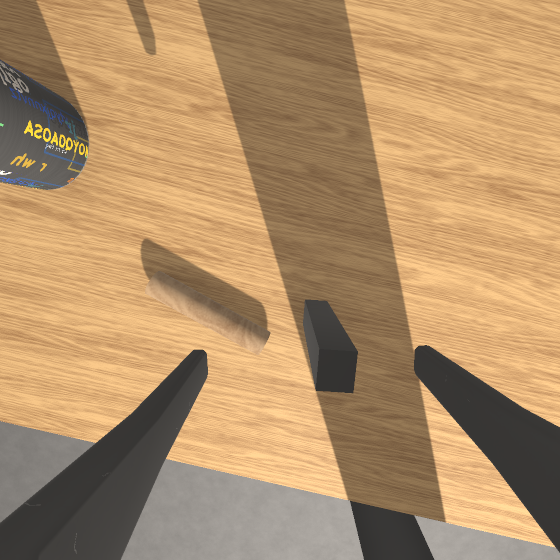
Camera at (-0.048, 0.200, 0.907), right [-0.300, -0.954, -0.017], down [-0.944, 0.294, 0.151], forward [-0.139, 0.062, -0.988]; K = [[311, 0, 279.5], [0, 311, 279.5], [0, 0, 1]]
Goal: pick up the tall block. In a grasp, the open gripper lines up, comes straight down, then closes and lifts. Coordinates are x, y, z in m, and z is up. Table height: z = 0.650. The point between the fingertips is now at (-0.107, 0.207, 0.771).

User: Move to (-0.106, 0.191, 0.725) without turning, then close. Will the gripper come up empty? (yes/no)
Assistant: no
